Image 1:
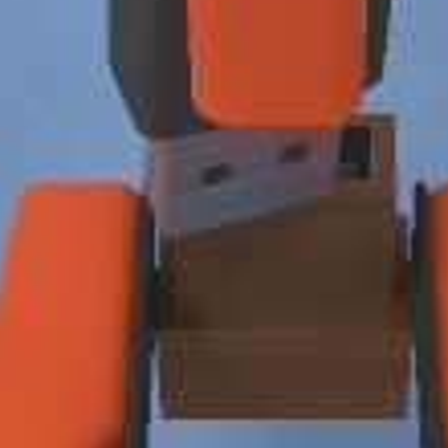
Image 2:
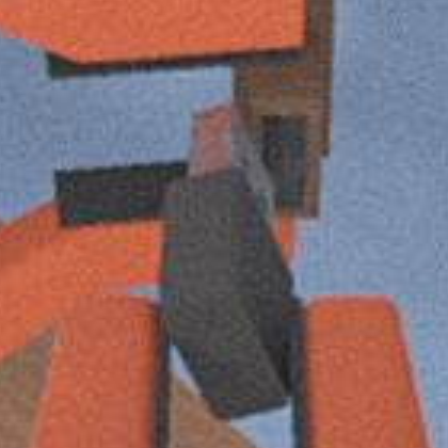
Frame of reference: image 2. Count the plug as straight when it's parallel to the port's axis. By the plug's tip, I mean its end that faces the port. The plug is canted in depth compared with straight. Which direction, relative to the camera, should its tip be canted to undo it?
Away from the camera
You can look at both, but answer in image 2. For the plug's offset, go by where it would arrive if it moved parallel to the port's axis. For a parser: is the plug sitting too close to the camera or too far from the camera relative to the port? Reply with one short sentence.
It is too close to the camera.
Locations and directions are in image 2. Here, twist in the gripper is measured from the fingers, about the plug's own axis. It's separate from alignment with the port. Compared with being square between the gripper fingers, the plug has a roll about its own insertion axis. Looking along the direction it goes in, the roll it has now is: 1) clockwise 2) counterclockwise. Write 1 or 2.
2
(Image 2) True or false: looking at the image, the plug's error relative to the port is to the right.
False
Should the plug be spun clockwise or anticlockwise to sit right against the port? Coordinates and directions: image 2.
clockwise
